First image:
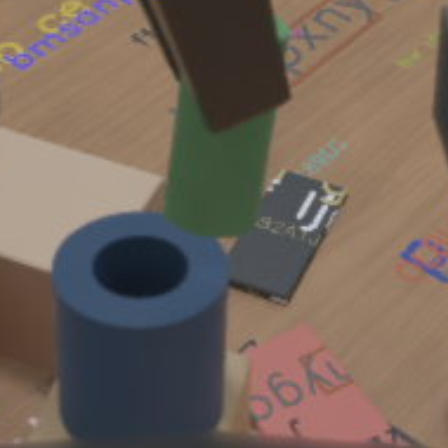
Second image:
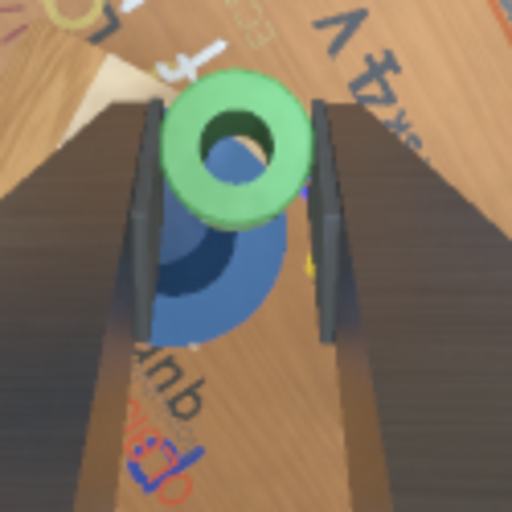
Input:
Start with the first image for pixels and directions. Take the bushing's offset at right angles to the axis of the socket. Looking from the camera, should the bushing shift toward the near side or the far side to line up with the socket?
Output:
Far side

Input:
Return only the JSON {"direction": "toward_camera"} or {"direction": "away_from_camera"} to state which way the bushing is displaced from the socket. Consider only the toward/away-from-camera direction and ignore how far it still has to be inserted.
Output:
{"direction": "toward_camera"}

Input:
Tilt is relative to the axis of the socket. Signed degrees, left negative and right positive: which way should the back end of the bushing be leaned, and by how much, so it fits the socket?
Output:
-7°

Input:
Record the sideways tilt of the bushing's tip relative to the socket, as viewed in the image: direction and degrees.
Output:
Left, 7°

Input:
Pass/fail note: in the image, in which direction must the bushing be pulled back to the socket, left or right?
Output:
Left

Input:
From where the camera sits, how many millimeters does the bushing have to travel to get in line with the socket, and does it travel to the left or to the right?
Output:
10.7 mm, to the left

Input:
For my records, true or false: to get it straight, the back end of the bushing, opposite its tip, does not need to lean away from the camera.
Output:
True

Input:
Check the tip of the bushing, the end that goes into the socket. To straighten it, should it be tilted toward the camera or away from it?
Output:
Away from it
